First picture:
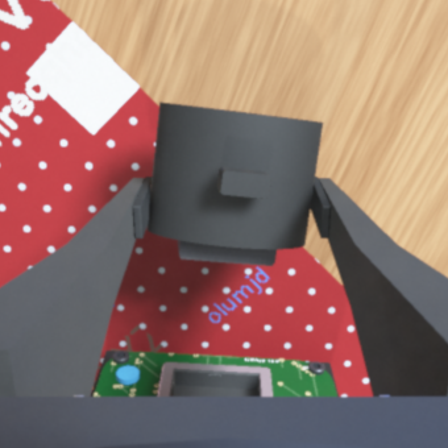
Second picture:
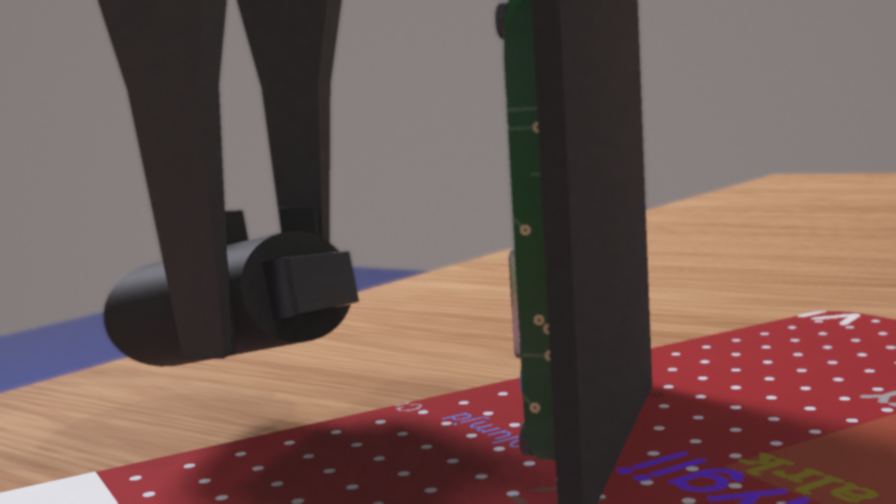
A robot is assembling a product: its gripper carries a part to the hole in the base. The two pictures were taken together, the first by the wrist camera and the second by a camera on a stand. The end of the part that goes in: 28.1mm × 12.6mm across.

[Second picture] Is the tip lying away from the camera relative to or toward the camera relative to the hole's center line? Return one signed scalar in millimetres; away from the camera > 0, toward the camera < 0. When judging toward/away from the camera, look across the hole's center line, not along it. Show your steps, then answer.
The second picture: tip at (325, 280), hole at (533, 287)
The first picture: tip at (224, 256), hole at (216, 384)
Let g be the gap along the axis, d the offset away from the second picture's camera, and s the offset downward in the second picture
s ≈ -1.8 mm
In the second picture it looks 46.2 mm out along the axis: 0.97 g - 0.24 d = 46.2
In the first picture it looks -0.1 mm across the axis (right is positive): 0.98 d - 0.2 s = -0.1
Solving: g = 47.5 mm, d = -0.5 mm
=> -0.5

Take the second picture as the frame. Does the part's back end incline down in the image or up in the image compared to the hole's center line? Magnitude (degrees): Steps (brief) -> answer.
Tip at (325, 280)
30 mm back along its center line: (217, 303)
If it were straight, that would be at (208, 281)
The difference has a component of 22.2 px down in the image
At about 4.28 px/mm, that's 22.2 / 4.28 = 5.2 mm
Its back end leans asin(5.2 / 30) = 10° that way, so its tip points up in the image
=> down, 10 degrees

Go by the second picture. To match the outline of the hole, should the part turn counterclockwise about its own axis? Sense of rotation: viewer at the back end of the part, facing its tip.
no

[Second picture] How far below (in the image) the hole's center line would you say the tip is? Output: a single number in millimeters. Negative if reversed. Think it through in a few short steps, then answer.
Tip at (325, 280), hole at (533, 287)
Gap along the axis ≈ 47.6 mm
Pushed straight in, it lands at (532, 279)
Its miss has a component of 8.4 px up in the image
Scale that way ≈ 4.78 px/mm
Offset = 8.4 / 4.78 = 1.8 mm
=> -1.8

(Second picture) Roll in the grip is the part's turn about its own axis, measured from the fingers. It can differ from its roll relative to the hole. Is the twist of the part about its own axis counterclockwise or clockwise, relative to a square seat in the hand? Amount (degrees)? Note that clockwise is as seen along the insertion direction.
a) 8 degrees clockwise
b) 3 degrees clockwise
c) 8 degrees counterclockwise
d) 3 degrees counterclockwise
c

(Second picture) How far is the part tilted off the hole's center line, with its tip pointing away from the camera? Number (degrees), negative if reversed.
-5
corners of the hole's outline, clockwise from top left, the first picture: (175, 369), (258, 374), (260, 399), (171, 395)
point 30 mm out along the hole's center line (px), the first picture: (221, 305)
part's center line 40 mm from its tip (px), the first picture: (241, 123)
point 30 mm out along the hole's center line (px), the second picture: (399, 288)
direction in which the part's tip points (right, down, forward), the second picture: [0.90, -0.19, -0.40]
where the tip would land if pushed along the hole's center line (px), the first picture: (215, 387)

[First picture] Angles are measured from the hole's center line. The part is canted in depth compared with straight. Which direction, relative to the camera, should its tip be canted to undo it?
Away from the camera

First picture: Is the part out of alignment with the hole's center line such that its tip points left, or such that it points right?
left

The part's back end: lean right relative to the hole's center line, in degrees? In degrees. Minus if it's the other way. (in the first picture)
3
